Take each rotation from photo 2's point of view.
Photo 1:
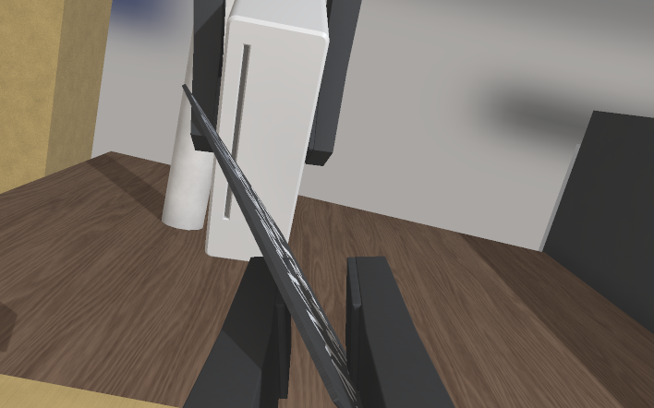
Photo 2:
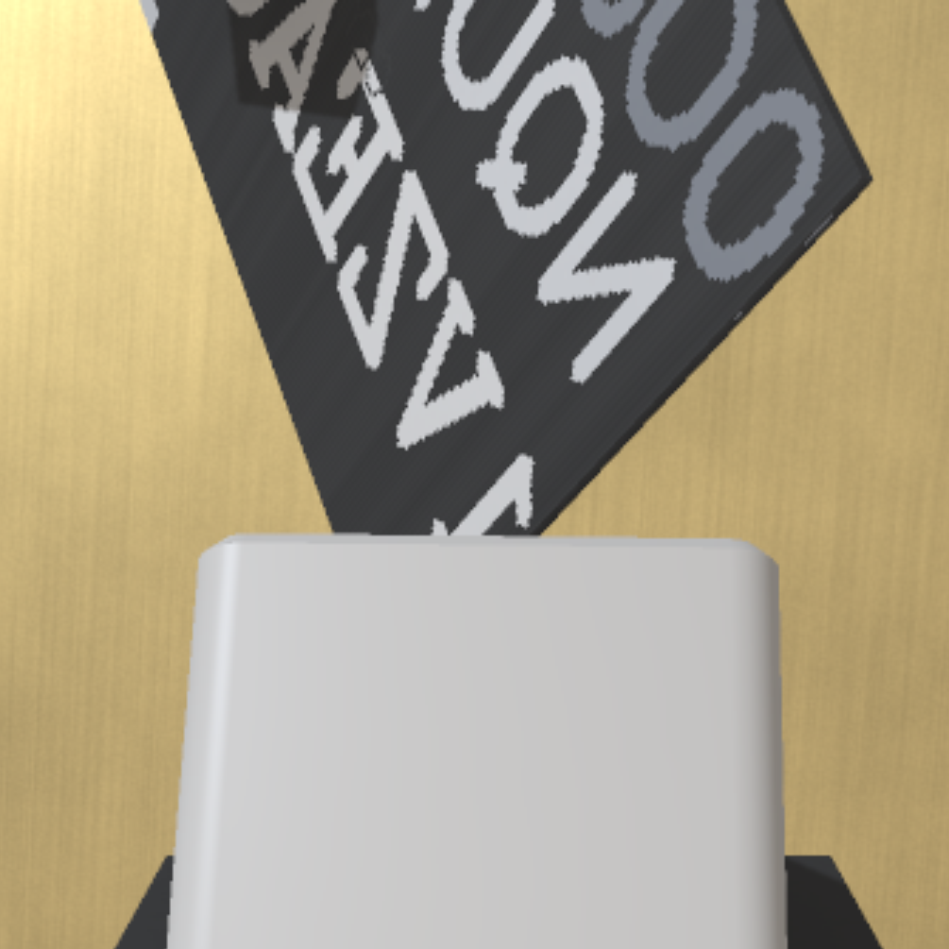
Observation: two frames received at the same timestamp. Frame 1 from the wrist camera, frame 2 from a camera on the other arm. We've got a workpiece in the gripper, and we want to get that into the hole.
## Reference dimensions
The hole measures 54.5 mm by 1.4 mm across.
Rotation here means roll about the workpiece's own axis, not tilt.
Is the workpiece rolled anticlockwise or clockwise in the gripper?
clockwise
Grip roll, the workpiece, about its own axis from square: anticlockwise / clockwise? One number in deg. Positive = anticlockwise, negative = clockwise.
-22
